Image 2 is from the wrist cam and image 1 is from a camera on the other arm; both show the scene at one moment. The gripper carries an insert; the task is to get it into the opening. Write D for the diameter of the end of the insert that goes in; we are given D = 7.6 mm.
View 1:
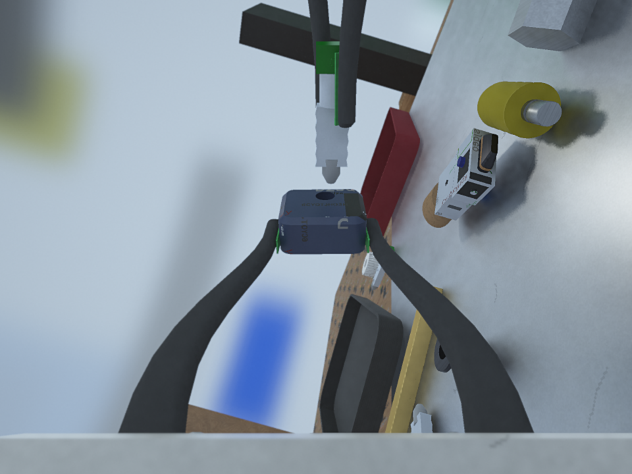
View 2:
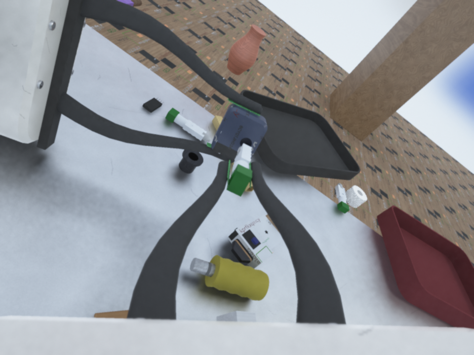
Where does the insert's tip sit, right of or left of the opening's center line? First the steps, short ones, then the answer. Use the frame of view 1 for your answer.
Tip at [330, 181], opening at [325, 195]
Gap along the axis ≈ 6.7 mm
Pushed straight in, it lands at [330, 196]
Its miss has a component of 5.7 px right
Scale that way ≈ 2.32 px/mm
Offset = 5.7 / 2.32 = 2.5 mm
So: Right
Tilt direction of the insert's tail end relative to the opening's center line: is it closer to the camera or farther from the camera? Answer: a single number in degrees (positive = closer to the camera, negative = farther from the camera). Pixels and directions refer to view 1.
2
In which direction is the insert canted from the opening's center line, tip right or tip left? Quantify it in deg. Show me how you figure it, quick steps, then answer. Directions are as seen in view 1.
Tip at [330, 181]
50 mm back along its center line: [333, 52]
If it were straight, that would be at [331, 52]
The difference has a component of 2.2 px right
At about 2.83 px/mm, that's 2.2 / 2.83 = 0.8 mm
Its tail end leans asin(0.8 / 50) = 1° that way, so its tip points left
So: Left, 1 degree
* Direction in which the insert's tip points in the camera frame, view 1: [0.00, 0.83, 0.55]
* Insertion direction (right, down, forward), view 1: [0.02, 0.85, 0.52]
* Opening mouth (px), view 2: [245, 143]
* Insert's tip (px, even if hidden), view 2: [243, 149]
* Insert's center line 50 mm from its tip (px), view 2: [239, 181]
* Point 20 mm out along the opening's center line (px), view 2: [245, 153]
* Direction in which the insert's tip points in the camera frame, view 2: [0.07, -0.42, 0.90]
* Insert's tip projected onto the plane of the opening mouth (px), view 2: [243, 146]
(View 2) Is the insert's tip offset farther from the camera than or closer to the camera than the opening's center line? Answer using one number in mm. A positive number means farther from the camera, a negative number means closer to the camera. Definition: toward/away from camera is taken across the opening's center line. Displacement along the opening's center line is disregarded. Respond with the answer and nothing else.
2.0
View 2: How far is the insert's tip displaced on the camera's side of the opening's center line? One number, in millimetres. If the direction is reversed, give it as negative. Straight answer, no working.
-2.0
